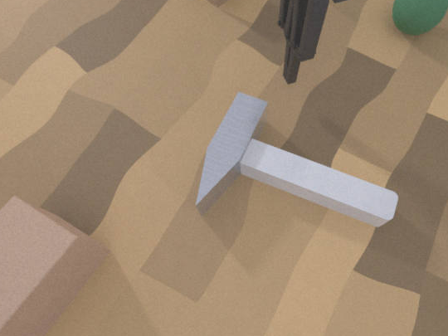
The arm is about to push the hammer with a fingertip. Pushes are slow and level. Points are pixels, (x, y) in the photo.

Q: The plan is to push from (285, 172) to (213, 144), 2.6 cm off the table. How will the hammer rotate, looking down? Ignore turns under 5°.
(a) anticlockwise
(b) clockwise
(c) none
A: b
